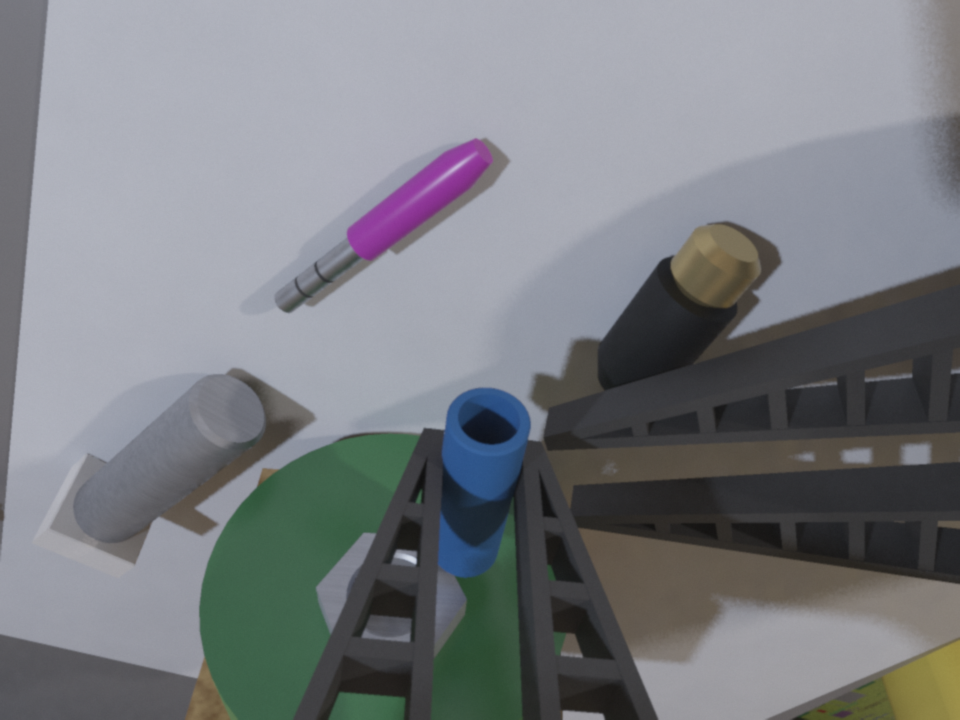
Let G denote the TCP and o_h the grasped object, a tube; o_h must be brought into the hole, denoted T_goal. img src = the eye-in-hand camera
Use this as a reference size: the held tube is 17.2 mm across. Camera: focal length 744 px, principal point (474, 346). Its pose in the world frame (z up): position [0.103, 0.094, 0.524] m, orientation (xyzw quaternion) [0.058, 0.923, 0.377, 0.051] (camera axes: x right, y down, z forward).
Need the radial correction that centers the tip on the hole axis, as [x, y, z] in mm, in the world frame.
[16.7, -3.7, 12.5]
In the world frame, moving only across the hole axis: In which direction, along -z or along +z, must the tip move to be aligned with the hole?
+z
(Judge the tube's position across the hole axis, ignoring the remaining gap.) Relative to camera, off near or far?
Far
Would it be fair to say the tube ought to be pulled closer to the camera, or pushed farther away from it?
pulled
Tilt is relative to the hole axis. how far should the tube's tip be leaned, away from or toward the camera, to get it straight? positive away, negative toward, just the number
-3°
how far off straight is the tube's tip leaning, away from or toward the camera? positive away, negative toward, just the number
+3°
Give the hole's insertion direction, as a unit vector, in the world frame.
[0.22, 0.98, 0.00]
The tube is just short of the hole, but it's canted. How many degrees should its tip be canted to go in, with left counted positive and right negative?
-2°
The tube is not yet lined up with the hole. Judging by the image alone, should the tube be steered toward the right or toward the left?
Toward the left
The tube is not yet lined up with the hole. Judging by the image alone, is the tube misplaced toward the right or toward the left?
Toward the right
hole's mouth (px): (391, 593)
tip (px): (464, 545)
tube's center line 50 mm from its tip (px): (487, 429)
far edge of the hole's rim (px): (394, 556)
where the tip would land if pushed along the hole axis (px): (463, 553)
